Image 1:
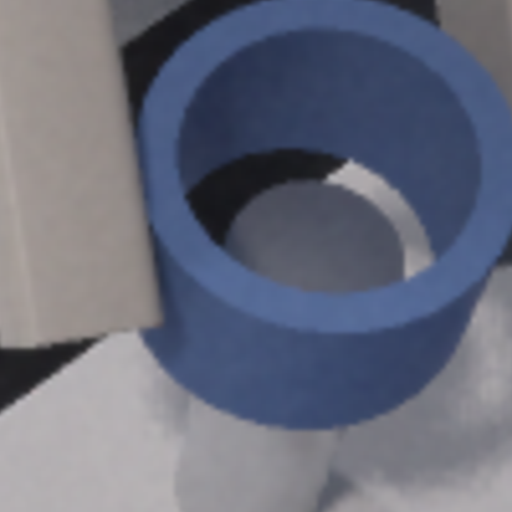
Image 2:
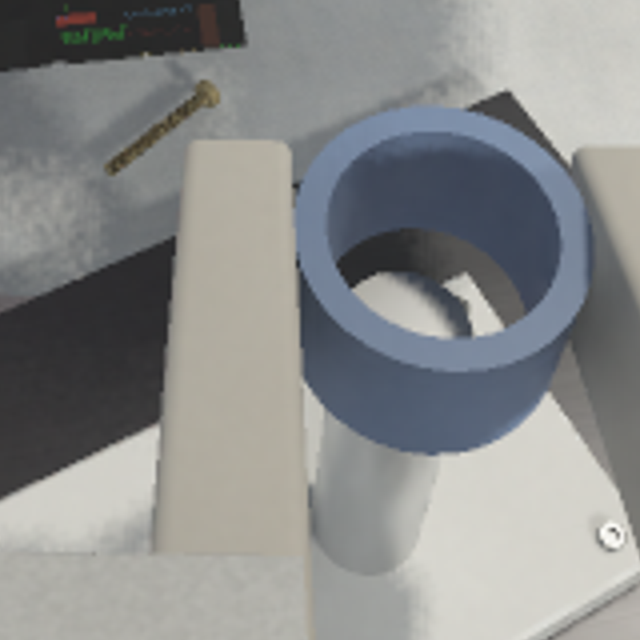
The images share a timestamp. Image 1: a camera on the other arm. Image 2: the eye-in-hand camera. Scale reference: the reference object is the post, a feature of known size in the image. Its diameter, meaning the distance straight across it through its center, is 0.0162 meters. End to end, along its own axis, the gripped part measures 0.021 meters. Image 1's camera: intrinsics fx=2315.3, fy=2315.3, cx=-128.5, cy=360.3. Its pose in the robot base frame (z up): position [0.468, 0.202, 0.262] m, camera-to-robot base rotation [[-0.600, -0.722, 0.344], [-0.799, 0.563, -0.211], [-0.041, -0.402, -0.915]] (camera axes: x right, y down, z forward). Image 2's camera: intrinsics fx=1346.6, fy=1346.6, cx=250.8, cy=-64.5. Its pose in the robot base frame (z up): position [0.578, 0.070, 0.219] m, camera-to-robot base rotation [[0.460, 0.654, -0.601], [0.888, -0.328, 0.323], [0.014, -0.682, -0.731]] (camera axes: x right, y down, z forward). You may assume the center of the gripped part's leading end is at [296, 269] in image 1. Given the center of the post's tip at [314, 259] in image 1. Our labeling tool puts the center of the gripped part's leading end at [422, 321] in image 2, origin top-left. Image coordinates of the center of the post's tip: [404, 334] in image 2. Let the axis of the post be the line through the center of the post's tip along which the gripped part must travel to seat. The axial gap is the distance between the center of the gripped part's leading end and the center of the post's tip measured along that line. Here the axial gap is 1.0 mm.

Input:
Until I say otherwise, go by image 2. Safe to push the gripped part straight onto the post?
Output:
Yes. It's lined up and straight, so guide it straight on.
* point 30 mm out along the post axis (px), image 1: [365, 90]
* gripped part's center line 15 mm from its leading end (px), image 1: [318, 190]
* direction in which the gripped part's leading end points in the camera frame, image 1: [0.04, 0.40, 0.91]
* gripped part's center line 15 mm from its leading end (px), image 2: [436, 256]
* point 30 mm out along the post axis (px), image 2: [433, 194]
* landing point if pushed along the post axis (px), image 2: [421, 325]
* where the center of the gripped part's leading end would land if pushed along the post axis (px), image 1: [294, 274]
